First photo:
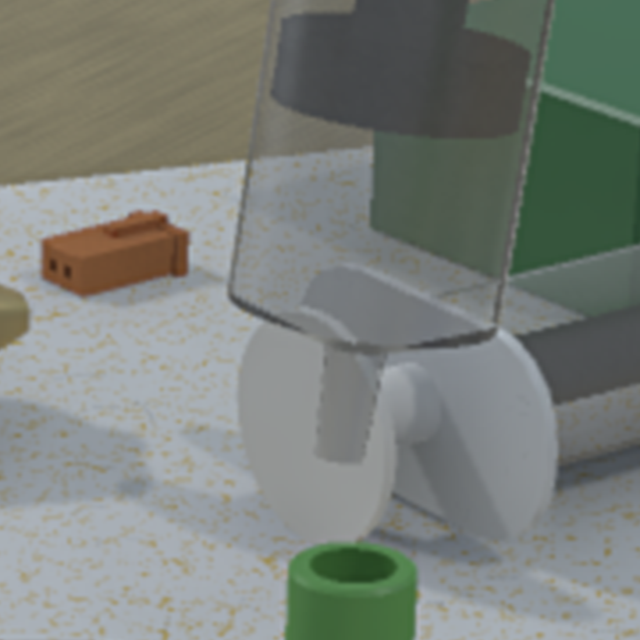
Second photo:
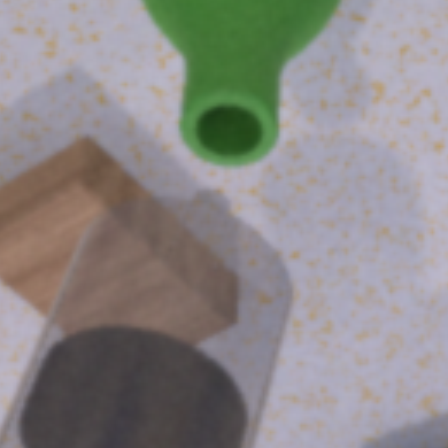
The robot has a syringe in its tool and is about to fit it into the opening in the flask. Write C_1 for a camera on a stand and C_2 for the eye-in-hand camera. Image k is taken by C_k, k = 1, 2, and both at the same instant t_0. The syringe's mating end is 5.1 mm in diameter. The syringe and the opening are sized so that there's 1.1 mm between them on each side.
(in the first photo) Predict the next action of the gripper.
Tilt the syringe's back end 6° to the left and 8° nearer to the camera, pivoting on its tip. Shift the syringe 2 mm to the right and 3 mm nearer to the camera. Then push it straight in.
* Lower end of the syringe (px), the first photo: (338,457)
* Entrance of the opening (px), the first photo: (353,565)
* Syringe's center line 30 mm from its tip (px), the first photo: (395,103)
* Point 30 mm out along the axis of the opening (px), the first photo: (368,225)
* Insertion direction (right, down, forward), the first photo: [0.03, 0.90, 0.43]
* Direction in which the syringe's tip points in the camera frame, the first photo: [-0.10, 0.94, 0.32]
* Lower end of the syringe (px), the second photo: (212,203)
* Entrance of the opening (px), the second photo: (229,131)
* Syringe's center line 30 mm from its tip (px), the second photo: (141,407)
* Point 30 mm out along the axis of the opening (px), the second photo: (216,329)
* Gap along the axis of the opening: 9 mm
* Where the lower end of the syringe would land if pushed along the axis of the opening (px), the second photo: (216,151)
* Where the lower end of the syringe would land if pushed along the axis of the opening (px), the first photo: (334,551)
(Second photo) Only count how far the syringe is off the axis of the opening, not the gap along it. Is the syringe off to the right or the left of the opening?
It's off to the left.
